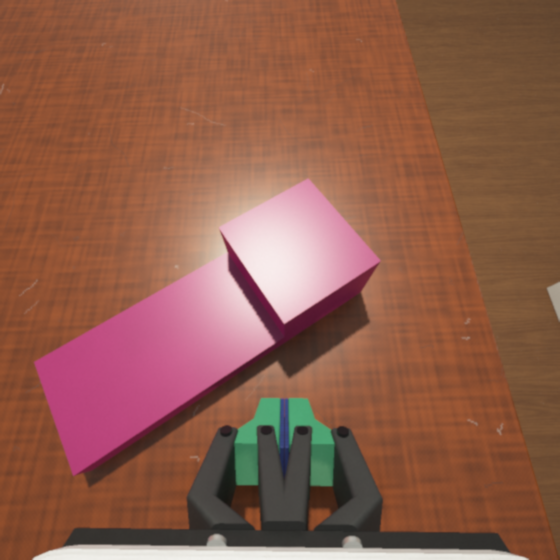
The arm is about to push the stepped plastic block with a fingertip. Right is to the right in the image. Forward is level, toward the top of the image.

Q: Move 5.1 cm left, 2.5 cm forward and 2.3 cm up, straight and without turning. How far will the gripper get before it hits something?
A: All the way
